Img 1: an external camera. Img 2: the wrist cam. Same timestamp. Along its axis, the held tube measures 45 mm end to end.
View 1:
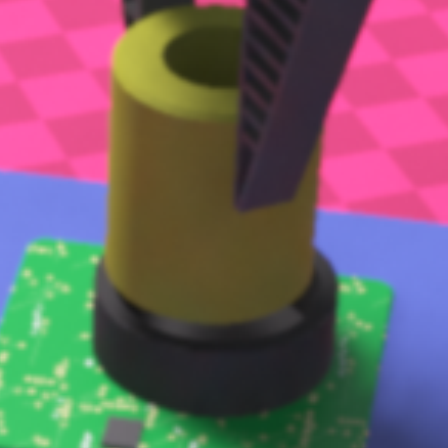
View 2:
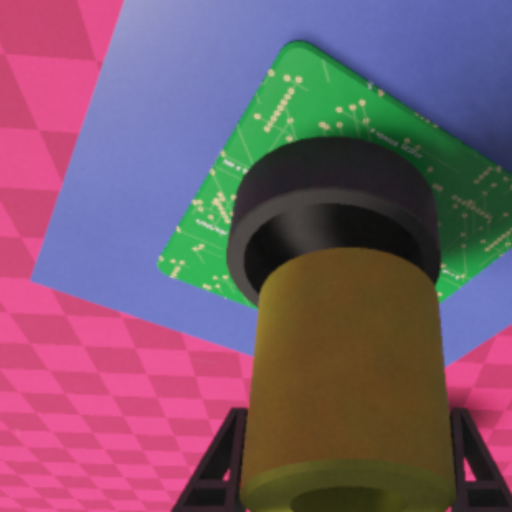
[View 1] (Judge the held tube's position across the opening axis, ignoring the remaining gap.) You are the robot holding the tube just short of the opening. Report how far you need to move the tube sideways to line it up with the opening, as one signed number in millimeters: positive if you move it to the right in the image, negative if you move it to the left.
+1.8 mm

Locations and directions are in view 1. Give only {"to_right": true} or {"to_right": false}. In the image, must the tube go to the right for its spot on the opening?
{"to_right": true}

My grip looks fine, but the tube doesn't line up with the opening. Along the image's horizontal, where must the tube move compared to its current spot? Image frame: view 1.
To the right of it.

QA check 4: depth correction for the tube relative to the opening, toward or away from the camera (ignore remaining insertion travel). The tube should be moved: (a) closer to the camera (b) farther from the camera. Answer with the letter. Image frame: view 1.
b

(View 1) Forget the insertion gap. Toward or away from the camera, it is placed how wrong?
Too much toward the camera

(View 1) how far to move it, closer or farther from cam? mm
farther, 4.8 mm
